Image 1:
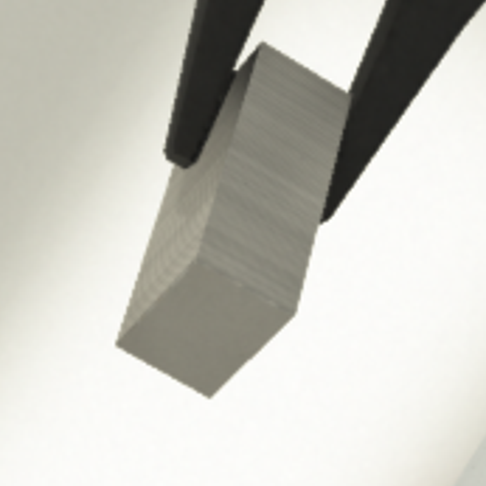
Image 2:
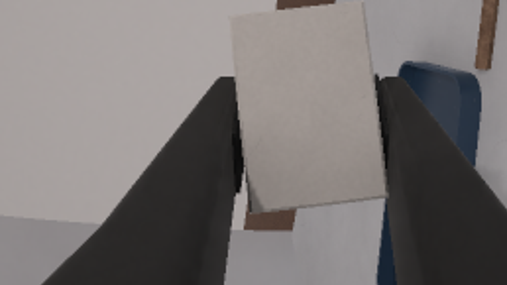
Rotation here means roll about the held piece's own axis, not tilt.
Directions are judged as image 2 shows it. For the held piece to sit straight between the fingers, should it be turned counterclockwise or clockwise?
Clockwise

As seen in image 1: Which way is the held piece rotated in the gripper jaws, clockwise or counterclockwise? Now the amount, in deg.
7° clockwise

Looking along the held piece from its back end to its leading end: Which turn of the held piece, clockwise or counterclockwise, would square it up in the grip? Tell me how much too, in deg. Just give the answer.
7° clockwise

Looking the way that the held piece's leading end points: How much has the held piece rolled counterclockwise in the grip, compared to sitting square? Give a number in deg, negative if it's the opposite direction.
+7
